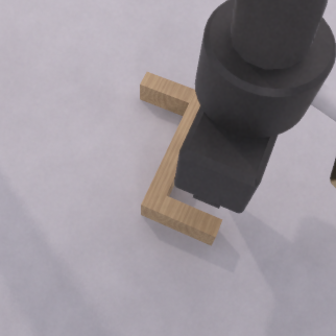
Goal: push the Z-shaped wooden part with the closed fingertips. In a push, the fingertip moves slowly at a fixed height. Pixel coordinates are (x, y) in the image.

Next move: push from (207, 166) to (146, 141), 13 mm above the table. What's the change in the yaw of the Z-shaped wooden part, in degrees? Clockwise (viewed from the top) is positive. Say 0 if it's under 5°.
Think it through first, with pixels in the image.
In the image, it goes mostly left.
The center of mass is at (177, 153).
The push's line passes through the center of mass.
Pushing left, through the center of mass, slides it with almost no turn.
Answer: 0
